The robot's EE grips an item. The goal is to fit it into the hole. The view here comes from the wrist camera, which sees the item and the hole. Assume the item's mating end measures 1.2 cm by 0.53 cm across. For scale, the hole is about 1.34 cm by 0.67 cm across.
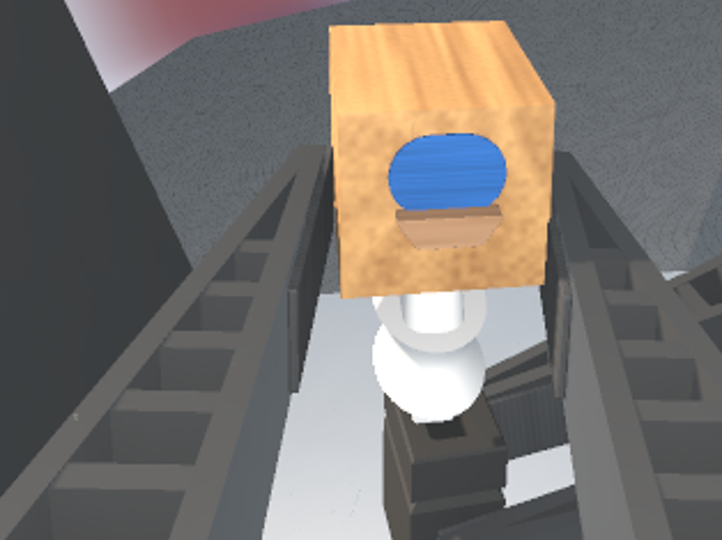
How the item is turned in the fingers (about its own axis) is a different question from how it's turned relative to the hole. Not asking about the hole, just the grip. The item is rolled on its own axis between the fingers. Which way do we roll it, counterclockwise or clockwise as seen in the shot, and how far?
Clockwise, 8°
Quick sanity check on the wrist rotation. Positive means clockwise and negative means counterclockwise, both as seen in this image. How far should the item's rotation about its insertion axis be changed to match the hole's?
-6°
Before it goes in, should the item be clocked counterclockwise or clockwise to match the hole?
counterclockwise
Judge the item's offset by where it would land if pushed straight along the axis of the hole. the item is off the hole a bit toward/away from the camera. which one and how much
toward, 7.2 mm
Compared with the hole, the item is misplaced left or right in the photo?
Left
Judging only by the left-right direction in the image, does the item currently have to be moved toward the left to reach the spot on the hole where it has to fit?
No
